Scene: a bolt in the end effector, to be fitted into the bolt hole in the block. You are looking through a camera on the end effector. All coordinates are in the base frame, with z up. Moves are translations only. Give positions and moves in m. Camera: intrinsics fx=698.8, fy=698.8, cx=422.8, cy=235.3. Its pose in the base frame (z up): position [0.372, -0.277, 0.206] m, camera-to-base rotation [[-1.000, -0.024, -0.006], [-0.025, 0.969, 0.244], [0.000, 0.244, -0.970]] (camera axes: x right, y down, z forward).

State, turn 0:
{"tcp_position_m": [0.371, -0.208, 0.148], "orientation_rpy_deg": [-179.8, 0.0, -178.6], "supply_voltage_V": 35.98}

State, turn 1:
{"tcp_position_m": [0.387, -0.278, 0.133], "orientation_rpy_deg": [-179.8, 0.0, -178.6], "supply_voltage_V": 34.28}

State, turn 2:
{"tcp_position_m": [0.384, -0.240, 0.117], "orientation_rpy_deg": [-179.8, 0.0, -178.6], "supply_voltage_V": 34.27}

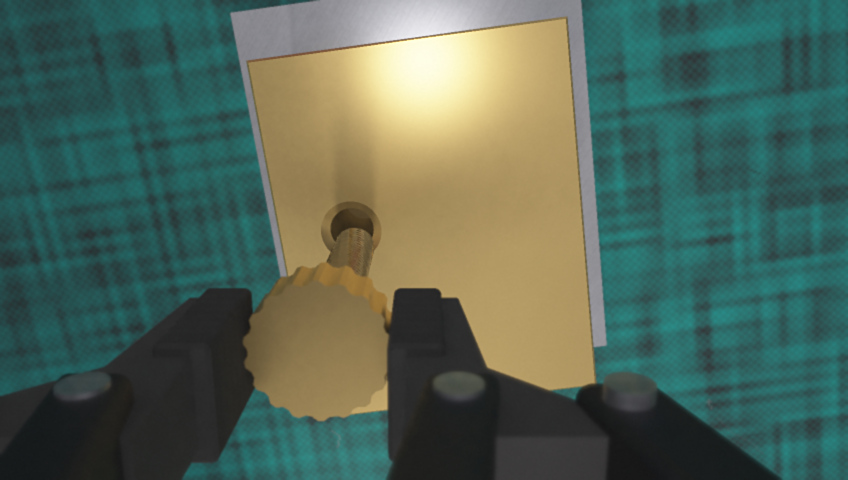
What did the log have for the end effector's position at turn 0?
[0.371, -0.208, 0.148]

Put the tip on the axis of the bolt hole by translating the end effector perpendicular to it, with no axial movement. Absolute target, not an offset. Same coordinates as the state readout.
[0.385, -0.243, 0.117]

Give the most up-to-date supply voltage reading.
34.27 V

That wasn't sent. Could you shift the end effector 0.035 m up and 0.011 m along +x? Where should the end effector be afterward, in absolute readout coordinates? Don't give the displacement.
[0.395, -0.240, 0.152]
